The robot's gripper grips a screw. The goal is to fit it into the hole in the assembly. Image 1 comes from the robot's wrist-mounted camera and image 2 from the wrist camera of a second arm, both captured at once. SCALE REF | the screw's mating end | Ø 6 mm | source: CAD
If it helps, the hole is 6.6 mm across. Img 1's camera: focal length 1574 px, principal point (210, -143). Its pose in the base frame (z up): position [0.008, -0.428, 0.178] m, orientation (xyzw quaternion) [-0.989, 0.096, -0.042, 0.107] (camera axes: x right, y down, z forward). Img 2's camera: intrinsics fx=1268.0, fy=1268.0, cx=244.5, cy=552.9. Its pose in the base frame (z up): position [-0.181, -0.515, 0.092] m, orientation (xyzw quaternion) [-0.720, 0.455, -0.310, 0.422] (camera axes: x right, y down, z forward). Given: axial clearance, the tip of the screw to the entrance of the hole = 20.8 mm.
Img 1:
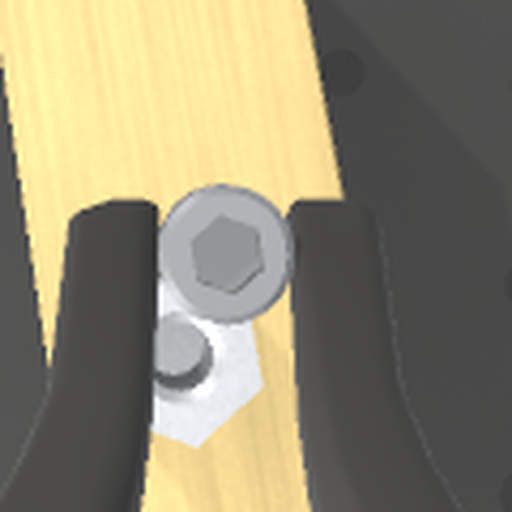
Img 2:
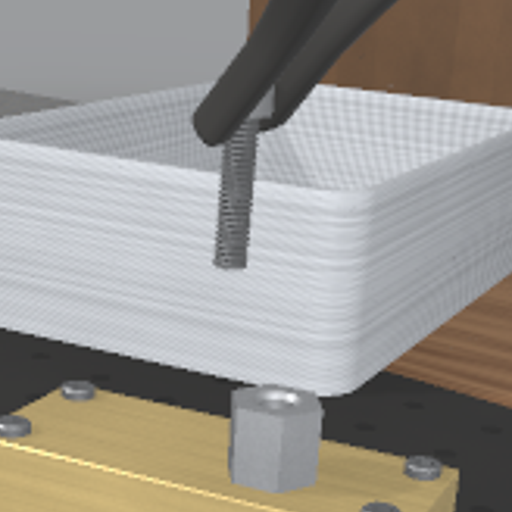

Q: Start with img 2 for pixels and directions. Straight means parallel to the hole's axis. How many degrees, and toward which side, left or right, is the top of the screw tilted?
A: 1.7 degrees, right
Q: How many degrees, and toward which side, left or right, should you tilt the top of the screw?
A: 1.7 degrees, left
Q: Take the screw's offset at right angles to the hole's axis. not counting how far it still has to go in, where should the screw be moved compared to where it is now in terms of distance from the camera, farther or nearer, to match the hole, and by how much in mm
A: nearer, 6.9 mm
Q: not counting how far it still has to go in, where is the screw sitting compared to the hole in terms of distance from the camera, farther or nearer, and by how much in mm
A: farther, 6.9 mm
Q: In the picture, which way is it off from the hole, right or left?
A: left
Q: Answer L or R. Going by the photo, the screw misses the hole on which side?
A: L
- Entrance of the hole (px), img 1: (180, 357)
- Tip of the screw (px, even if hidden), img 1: (197, 235)
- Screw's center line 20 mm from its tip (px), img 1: (215, 247)
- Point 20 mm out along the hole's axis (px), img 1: (191, 378)
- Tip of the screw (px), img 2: (229, 266)
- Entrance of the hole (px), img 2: (276, 399)
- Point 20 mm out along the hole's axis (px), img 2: (285, 285)
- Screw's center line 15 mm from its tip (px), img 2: (237, 175)
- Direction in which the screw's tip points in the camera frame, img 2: [-0.09, 0.89, 0.45]
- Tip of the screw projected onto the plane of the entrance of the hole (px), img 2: (222, 382)
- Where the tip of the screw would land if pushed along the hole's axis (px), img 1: (186, 232)
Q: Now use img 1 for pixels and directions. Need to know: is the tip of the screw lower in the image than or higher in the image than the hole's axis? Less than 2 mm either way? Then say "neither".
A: Higher
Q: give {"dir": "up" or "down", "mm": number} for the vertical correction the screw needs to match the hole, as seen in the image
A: {"dir": "down", "mm": 11.8}
